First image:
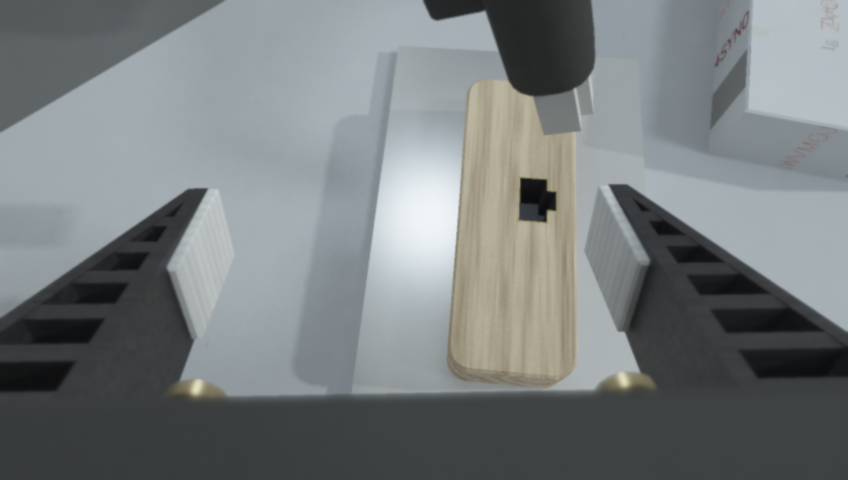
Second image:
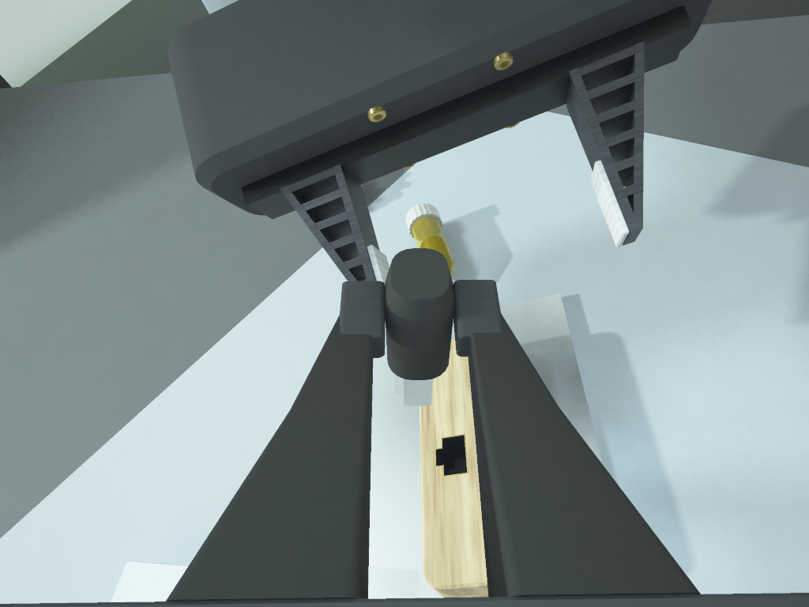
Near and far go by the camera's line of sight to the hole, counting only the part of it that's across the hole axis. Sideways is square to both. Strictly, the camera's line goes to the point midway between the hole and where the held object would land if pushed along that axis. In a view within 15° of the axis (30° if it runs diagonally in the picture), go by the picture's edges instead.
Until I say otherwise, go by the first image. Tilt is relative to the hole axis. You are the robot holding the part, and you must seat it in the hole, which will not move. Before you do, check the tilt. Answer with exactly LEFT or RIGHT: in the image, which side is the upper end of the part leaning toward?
LEFT
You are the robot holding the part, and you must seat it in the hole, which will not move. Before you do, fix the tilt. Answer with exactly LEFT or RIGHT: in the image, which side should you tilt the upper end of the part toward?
RIGHT
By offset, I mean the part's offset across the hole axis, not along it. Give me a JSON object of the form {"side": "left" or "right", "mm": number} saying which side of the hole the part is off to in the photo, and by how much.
{"side": "left", "mm": 0.7}
